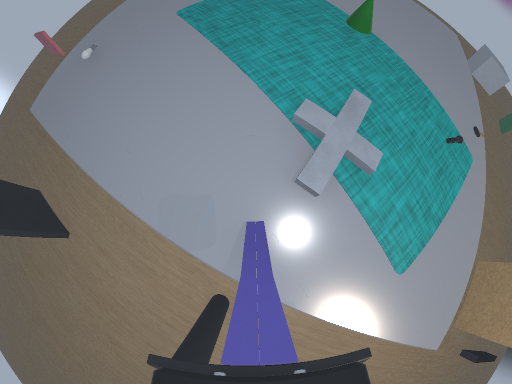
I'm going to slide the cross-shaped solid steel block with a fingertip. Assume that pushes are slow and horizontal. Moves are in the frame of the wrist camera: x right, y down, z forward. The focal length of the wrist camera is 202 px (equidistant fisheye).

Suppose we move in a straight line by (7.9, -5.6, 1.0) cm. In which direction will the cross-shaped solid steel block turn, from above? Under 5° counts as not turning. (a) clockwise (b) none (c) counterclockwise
c
